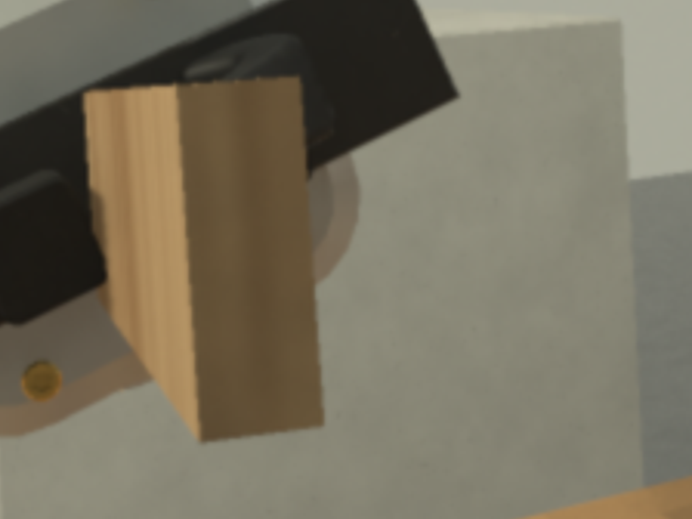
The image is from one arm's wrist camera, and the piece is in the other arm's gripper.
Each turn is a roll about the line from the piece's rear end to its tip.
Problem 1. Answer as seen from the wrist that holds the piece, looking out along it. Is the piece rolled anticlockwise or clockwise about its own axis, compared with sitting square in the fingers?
Anticlockwise
